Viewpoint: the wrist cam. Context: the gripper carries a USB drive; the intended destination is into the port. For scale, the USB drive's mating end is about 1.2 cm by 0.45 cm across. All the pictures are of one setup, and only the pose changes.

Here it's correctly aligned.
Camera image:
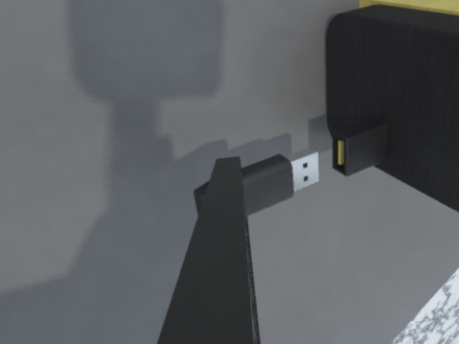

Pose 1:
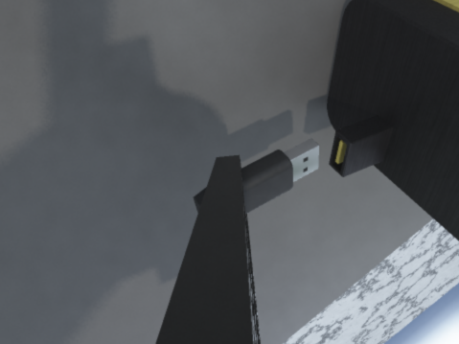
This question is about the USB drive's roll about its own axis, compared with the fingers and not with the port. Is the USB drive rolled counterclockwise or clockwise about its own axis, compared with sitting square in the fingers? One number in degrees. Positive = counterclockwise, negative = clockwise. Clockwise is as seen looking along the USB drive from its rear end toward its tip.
-17
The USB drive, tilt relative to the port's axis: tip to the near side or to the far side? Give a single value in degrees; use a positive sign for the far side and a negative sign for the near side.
-7

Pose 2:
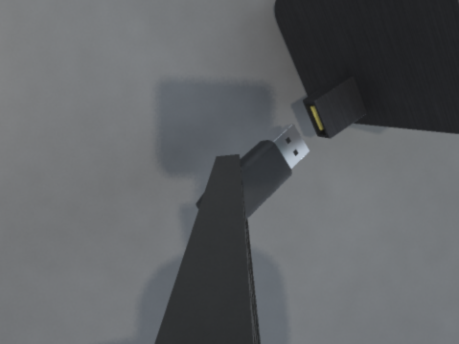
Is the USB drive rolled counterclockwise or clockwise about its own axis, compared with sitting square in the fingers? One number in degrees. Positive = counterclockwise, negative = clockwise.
24
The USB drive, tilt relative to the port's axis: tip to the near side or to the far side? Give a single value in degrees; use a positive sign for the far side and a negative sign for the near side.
9

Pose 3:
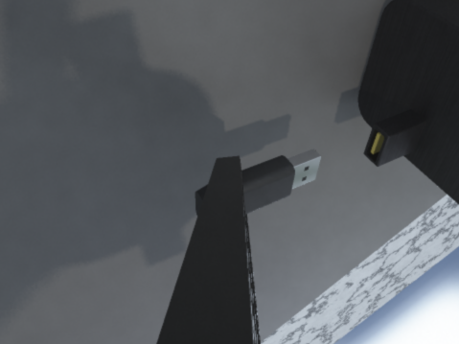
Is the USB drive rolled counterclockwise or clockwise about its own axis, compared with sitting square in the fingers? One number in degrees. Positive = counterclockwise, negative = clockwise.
-19
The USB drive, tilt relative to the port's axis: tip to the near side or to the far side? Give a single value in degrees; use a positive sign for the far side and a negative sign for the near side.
0
